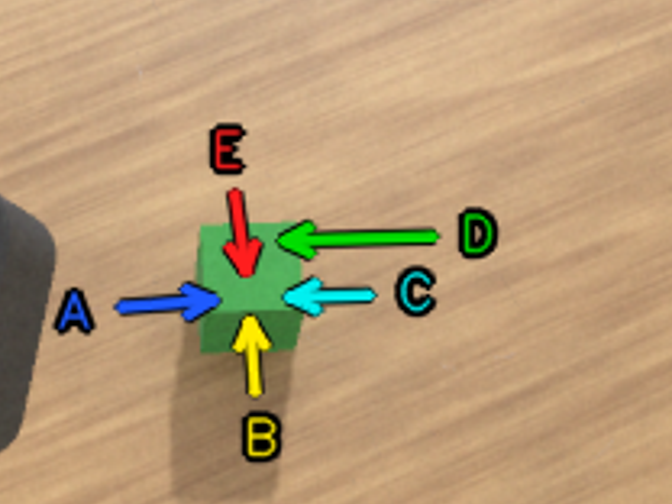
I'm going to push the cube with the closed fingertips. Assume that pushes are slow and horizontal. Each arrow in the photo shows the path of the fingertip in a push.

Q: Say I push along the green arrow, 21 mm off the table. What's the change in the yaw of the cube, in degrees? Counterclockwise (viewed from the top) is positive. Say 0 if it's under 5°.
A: 25
